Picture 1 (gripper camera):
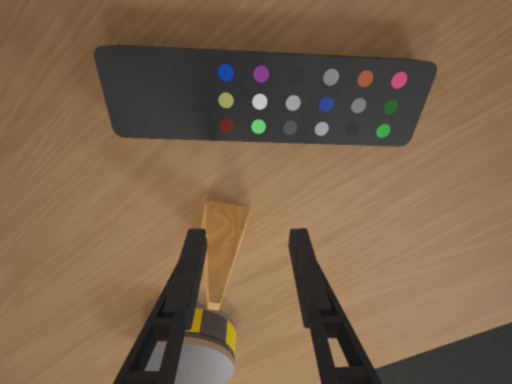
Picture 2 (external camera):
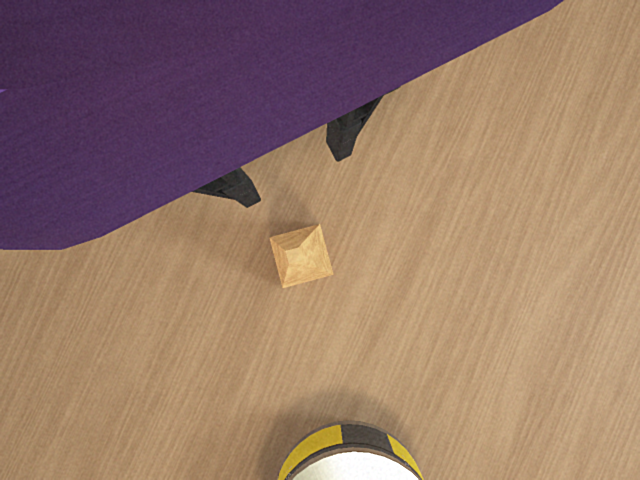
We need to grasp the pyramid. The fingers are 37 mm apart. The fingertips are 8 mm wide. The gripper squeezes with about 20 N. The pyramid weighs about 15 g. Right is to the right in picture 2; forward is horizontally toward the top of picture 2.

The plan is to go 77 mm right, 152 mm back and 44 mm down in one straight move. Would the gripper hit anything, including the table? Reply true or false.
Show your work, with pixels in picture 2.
Path of the gripper's tip: [293, 170] to [440, 465]
Height above the table: 55 mm to 11 mm
After 22 mm, a finger hits the pyramid at [280, 246].
Answer: true
